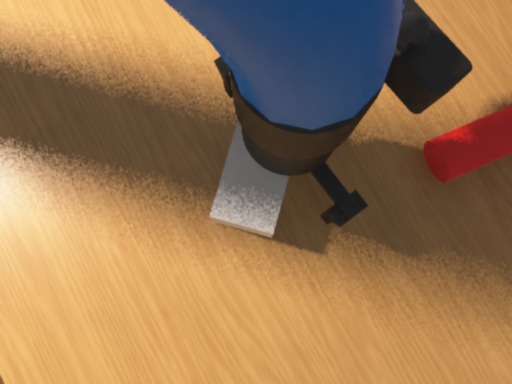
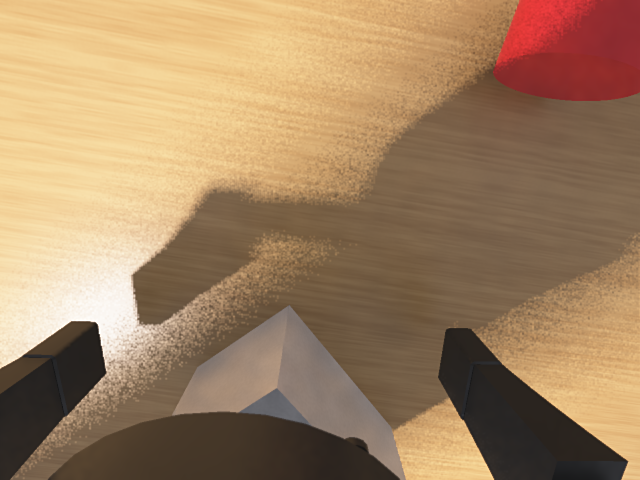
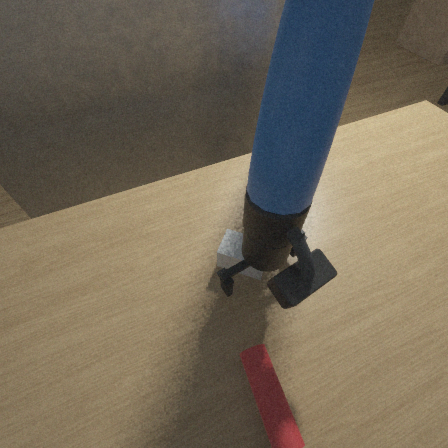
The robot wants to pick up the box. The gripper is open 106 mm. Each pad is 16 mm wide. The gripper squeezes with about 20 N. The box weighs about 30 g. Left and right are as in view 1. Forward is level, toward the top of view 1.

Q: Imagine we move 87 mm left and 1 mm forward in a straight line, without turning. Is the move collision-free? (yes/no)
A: no
